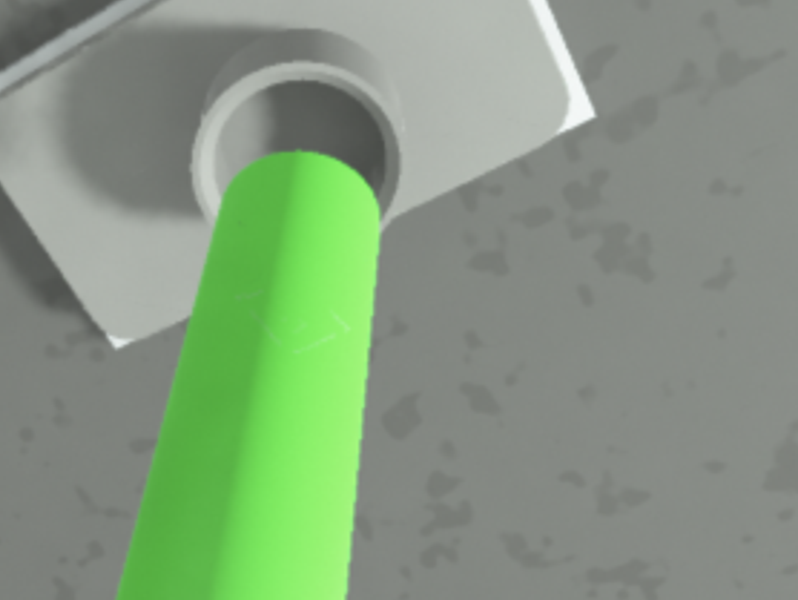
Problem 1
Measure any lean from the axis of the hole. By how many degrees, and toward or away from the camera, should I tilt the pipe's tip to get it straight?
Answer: 11 degrees, away from the camera.

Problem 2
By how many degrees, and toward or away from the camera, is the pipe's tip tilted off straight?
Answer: 11 degrees, toward the camera.

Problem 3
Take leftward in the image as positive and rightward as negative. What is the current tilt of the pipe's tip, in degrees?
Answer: -4°

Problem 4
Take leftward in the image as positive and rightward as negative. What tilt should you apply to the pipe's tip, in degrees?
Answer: 4°

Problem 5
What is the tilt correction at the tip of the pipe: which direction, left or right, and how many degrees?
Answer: Left, 4°

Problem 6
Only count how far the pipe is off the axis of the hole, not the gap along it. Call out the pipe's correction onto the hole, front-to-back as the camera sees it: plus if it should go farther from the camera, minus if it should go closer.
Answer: +2 mm

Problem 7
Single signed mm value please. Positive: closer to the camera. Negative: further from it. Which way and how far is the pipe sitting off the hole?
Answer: 2

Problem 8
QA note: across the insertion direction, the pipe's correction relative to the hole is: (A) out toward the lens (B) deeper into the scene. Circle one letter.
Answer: B
